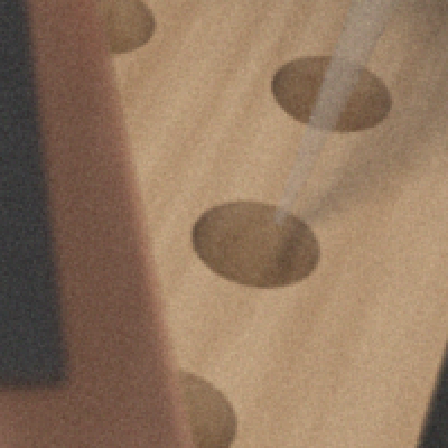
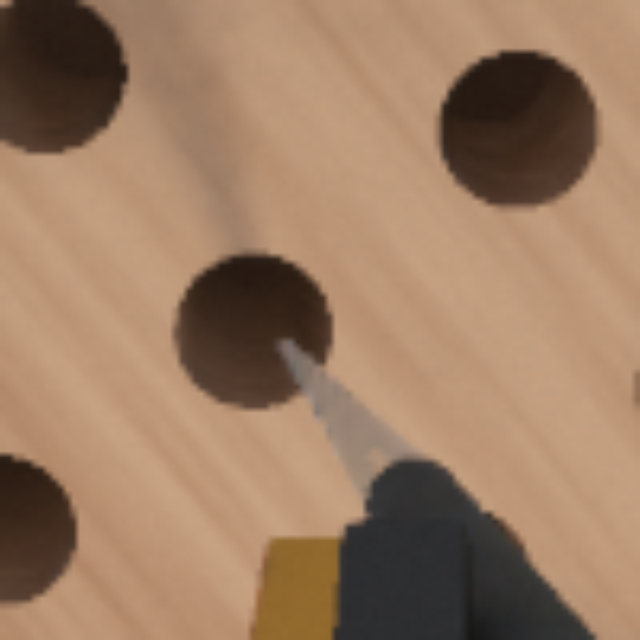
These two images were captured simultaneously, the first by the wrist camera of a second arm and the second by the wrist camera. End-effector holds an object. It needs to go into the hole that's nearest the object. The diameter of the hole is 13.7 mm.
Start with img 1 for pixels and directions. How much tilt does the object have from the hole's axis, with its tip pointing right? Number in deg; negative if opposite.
-7

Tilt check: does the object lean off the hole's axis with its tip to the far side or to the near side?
Far side

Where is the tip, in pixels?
[279, 221]

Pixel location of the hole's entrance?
[255, 243]

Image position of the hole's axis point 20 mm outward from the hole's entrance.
[288, 97]

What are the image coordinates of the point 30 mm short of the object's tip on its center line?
[366, 21]

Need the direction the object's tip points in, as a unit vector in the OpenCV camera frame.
[-0.17, 0.64, 0.75]

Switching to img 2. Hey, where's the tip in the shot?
[285, 345]

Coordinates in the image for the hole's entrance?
[253, 331]

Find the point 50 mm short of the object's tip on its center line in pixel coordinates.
[400, 487]

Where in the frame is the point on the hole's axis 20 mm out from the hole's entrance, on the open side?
[248, 383]

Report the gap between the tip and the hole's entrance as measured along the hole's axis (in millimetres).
5.6 mm

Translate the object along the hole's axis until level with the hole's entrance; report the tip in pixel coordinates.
[285, 331]

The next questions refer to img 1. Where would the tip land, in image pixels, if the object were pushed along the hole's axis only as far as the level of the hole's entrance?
[270, 260]
